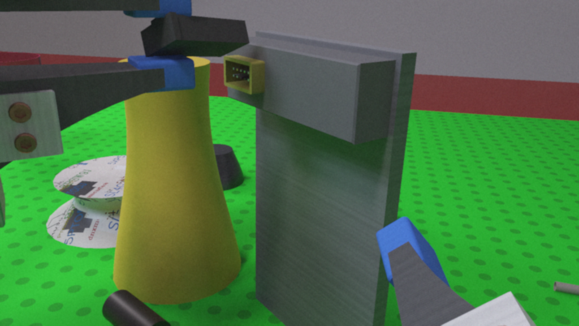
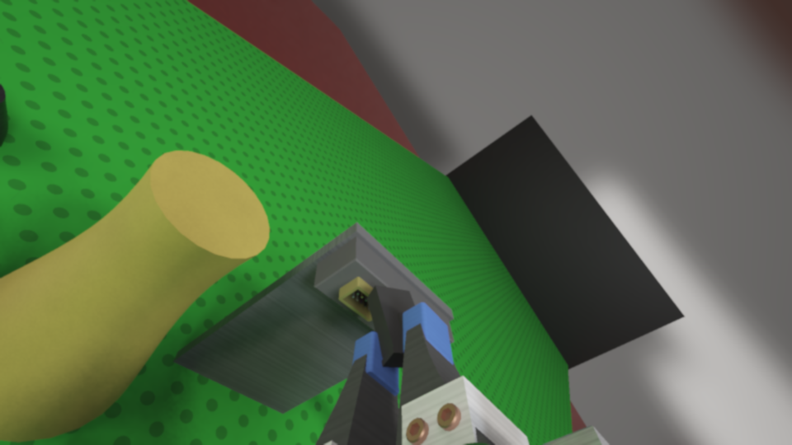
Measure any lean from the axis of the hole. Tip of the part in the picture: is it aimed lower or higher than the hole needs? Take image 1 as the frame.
lower
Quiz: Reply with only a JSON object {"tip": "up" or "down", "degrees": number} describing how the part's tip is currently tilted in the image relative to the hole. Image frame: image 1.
{"tip": "down", "degrees": 4}
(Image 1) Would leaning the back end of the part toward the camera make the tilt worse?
Yes
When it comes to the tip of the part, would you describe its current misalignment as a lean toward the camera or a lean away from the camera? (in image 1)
Away
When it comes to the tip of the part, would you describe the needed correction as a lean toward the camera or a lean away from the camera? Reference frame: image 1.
Toward
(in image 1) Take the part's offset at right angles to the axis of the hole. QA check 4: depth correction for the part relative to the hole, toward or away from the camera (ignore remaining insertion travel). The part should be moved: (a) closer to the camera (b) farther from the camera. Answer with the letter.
b
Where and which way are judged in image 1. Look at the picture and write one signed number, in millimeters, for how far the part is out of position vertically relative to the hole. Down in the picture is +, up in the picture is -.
-11.9 mm
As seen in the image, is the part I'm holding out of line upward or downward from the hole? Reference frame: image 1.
upward
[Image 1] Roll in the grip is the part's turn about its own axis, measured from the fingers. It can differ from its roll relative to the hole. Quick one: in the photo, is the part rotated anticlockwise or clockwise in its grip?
It's rotated anticlockwise in its grip.
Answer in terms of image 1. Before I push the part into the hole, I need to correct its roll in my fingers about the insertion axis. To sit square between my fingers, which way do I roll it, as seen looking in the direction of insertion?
Clockwise
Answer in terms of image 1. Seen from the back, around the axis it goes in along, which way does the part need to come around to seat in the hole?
Clockwise
